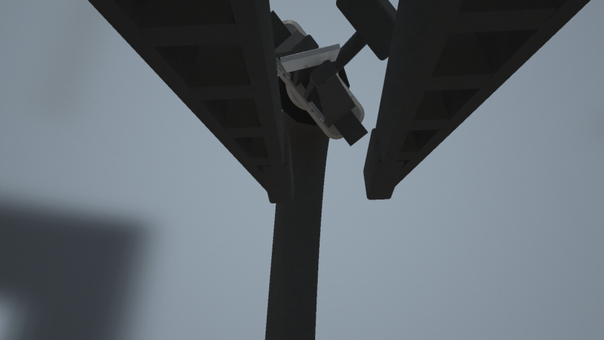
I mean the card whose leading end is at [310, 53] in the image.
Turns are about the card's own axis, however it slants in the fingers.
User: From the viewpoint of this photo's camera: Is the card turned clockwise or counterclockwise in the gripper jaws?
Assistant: clockwise
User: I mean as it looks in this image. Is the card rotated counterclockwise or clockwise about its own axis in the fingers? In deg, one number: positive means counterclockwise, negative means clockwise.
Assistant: -26.2
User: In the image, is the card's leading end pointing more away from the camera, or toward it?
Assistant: toward
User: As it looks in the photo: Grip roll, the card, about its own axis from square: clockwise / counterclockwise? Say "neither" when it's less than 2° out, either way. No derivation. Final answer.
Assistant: clockwise
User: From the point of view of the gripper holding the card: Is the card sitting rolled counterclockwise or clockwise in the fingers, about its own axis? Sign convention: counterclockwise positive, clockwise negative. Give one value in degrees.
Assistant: 26.2
